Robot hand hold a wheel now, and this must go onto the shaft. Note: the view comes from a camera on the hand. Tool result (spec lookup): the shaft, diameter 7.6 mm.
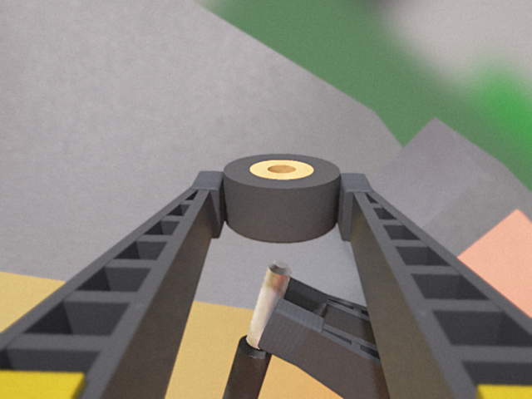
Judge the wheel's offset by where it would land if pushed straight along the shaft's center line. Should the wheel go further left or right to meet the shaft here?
right
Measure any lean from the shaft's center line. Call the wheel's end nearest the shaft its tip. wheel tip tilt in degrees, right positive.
14.3
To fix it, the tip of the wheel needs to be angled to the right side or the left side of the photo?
It needs to be angled to the left side.
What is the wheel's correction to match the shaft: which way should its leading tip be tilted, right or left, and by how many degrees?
Left, 14.3 degrees
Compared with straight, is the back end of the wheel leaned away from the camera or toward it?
Toward the camera
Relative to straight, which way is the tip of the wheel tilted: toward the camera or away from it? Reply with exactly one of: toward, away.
away
